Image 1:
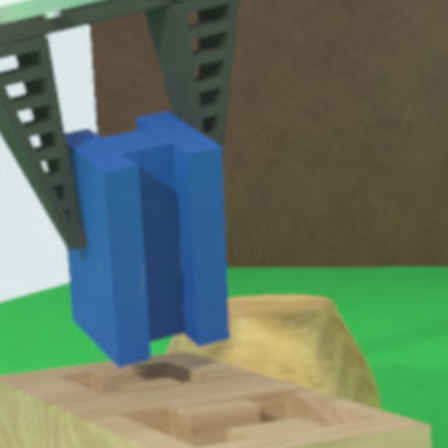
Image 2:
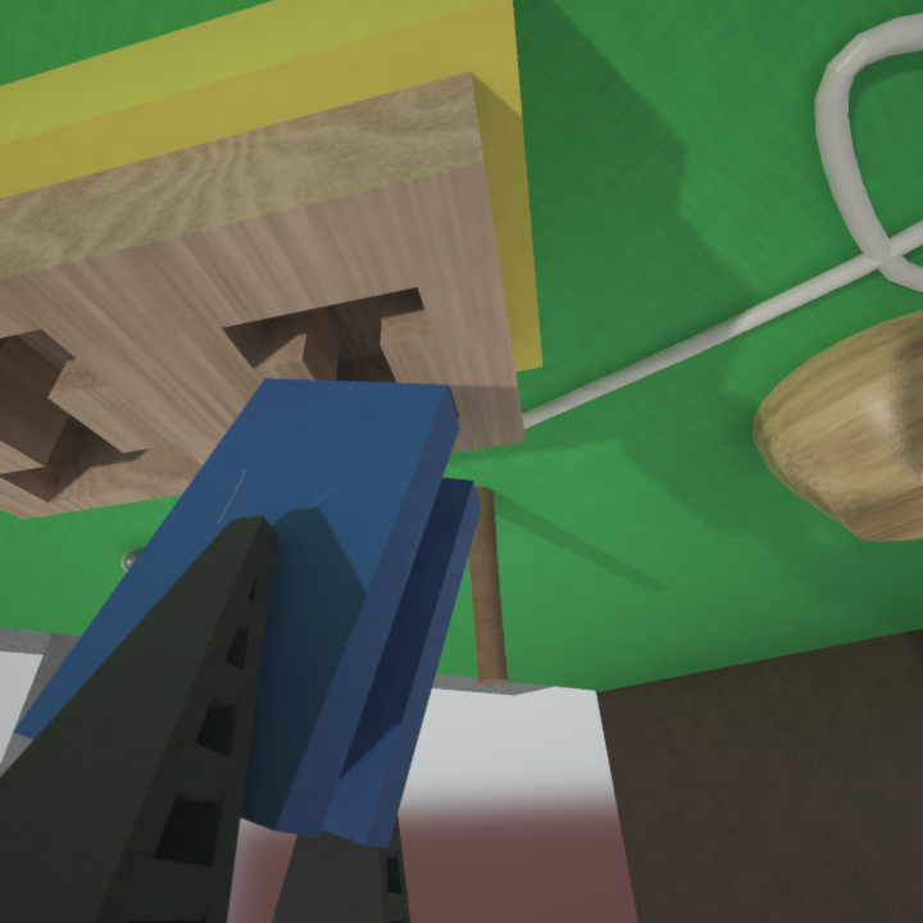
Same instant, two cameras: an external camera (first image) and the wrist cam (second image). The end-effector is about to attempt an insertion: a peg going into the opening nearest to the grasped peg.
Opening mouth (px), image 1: (134,377)
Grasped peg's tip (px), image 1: (150,329)
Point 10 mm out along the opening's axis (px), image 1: (132,345)
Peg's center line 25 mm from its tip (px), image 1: (145,255)
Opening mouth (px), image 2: (354,378)
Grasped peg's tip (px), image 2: (381,448)
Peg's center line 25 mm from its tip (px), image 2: (333,555)
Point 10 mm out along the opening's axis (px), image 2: (351,416)
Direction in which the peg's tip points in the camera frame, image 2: [0.26, -0.77, 0.58]
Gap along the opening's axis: 13 mm
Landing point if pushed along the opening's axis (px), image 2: (383,399)
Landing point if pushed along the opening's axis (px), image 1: (152,372)
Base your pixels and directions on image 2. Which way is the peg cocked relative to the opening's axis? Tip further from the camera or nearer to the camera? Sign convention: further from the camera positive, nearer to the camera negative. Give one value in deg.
0
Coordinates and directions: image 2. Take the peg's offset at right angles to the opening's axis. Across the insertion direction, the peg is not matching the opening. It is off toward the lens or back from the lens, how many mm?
Back from the lens, 6 mm.
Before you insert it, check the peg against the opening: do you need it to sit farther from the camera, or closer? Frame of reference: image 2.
Closer
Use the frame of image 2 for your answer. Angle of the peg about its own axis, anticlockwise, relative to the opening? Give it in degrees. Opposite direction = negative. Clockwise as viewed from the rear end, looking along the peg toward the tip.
0
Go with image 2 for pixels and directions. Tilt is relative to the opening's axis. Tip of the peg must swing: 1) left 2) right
1
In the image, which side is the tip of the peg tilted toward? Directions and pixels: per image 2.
Right
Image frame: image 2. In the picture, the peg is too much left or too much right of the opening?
Too much right
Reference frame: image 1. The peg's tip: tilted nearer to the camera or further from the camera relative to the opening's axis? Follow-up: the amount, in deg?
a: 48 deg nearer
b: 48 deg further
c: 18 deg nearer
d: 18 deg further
d
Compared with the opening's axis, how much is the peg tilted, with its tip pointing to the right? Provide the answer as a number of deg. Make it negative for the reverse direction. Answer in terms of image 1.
0
